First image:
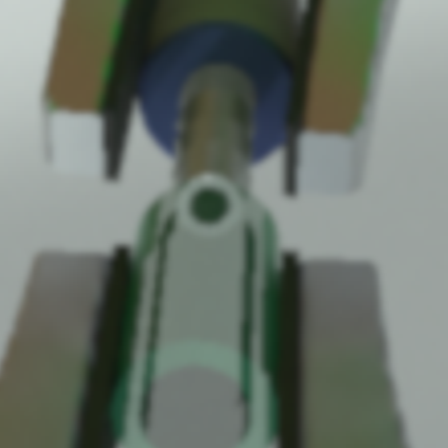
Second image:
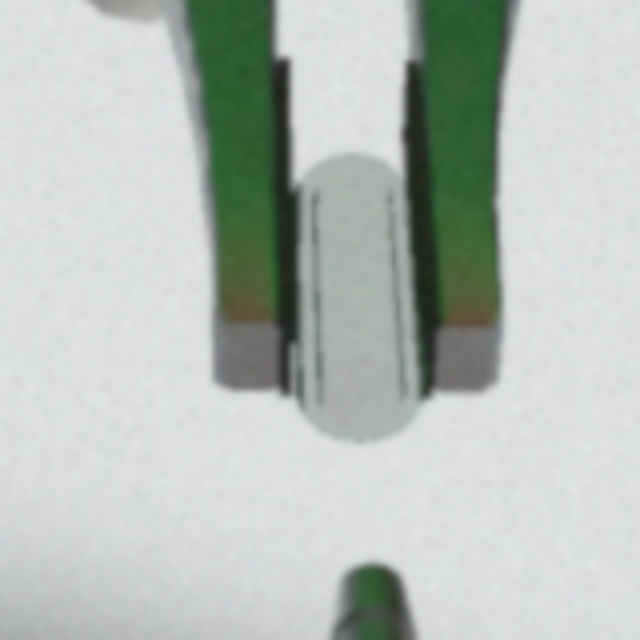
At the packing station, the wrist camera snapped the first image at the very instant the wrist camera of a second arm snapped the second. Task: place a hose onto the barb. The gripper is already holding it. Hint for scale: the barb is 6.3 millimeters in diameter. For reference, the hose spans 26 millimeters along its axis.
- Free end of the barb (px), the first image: [209, 206]
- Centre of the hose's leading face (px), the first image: [207, 244]
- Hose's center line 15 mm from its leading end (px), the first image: [201, 335]
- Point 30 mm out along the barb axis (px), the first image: [194, 378]
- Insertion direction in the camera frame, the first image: [0.03, -0.38, 0.93]
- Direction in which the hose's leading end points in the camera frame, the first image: [0.03, -0.38, 0.93]
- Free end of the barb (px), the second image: [371, 588]
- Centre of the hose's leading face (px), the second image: [361, 393]
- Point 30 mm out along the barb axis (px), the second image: [360, 345]
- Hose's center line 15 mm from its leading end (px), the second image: [355, 281]
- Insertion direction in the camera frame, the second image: [0.04, 0.67, -0.74]
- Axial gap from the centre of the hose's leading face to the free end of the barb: 17.7 mm
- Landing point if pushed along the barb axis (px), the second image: [368, 542]
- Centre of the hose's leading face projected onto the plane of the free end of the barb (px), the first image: [215, 152]
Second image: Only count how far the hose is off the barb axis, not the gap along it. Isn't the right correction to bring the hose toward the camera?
No
